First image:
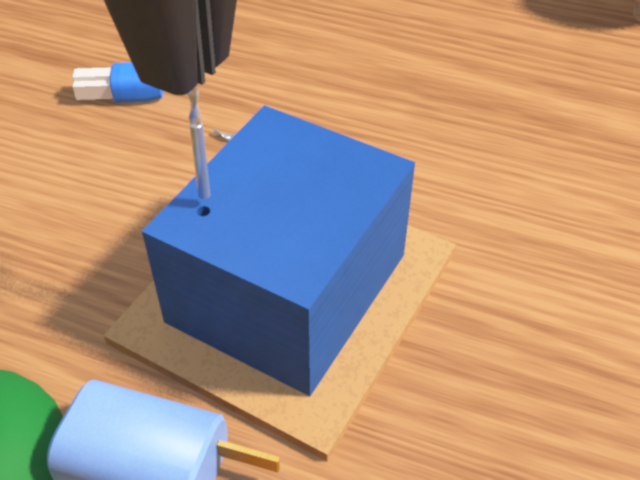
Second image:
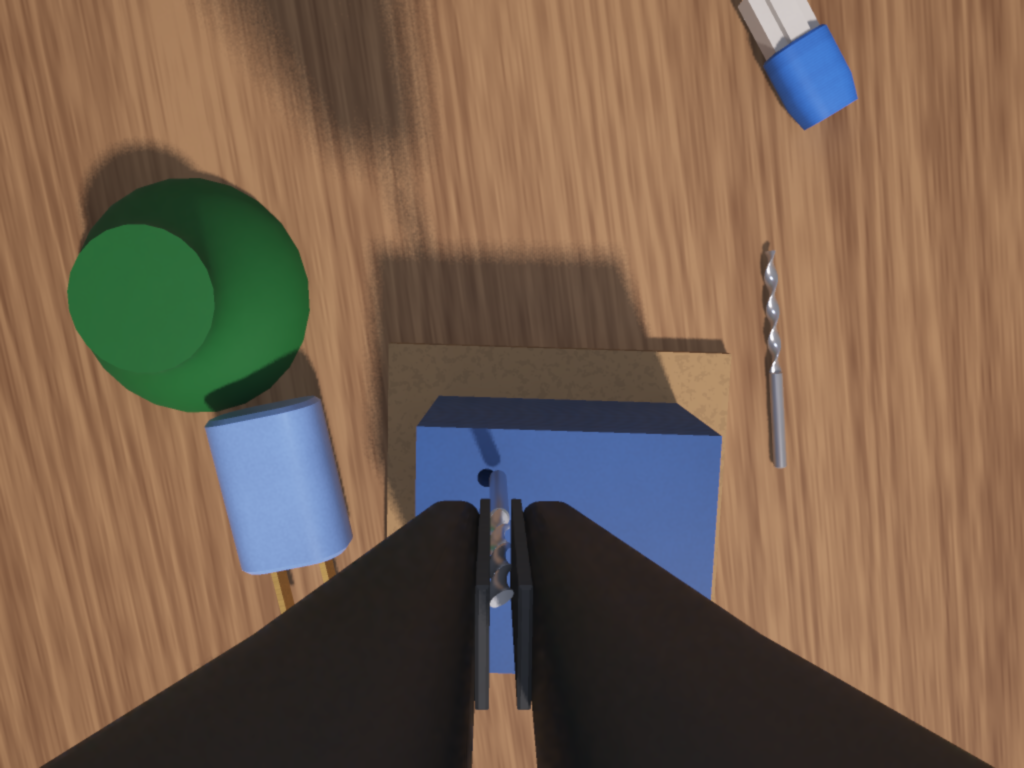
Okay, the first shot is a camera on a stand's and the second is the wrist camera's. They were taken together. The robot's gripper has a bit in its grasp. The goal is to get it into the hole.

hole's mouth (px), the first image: [203, 211]
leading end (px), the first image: [204, 195]
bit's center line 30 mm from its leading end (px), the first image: [194, 108]
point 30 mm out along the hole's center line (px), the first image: [190, 128]
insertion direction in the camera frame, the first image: [0.00, 0.66, 0.75]
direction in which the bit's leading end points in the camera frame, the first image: [-0.02, 0.68, 0.73]
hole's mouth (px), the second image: [486, 477]
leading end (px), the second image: [498, 477]
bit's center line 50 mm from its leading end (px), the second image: [501, 577]
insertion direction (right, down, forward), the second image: [0.01, -0.13, 0.99]
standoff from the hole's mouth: 3.5 mm
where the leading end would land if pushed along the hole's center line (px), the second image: [498, 473]
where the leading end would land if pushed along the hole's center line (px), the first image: [205, 204]
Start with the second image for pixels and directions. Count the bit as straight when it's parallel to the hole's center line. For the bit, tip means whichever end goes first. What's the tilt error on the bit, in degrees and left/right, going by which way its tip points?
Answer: 2° left
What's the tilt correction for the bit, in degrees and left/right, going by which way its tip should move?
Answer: 2° right
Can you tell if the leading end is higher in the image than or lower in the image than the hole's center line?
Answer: higher
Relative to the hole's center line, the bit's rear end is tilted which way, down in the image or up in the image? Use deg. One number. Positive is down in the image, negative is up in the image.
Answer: 0
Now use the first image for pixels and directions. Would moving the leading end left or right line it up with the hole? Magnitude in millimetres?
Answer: left, 0.8 mm
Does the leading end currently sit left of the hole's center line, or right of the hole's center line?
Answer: right
